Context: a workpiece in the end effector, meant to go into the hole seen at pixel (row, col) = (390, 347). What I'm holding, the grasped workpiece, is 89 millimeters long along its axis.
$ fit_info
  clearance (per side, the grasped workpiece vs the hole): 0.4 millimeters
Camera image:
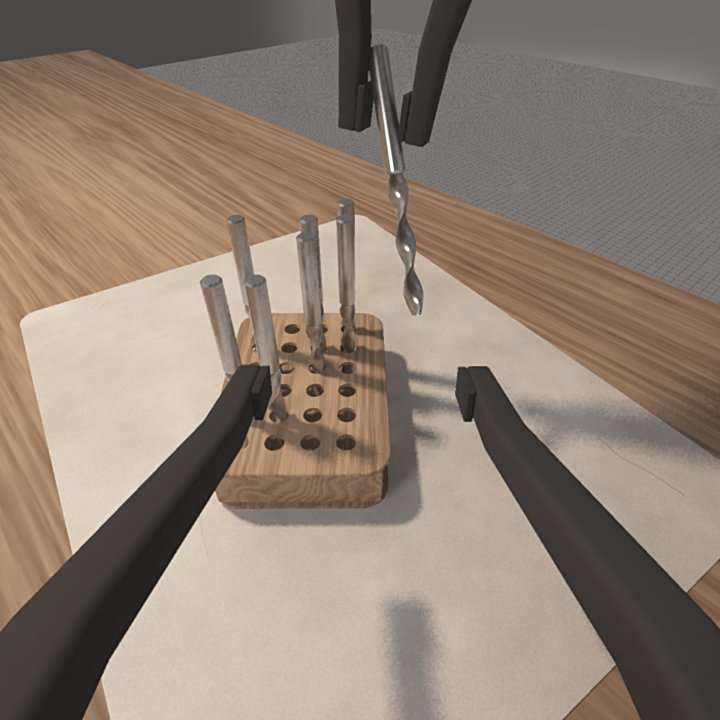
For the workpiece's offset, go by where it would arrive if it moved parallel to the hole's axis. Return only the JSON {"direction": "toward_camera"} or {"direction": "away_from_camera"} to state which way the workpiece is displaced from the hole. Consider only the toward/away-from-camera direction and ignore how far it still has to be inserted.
{"direction": "toward_camera"}
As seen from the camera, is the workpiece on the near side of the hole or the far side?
near
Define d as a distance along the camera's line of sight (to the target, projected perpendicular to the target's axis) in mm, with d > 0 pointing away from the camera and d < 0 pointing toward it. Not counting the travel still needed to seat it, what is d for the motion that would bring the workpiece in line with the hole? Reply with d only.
4
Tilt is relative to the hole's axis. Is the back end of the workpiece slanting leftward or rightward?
It slants leftward.
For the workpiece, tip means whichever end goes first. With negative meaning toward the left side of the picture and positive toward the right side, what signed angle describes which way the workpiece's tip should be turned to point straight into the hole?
-11°
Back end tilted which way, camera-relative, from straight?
Away from the camera.
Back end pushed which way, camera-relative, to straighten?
Toward the camera.
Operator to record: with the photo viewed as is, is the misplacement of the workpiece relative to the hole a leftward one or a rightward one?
Rightward
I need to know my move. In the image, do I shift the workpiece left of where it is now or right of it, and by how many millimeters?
Left of it, 26 mm
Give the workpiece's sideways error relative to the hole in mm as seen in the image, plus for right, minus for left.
+26 mm
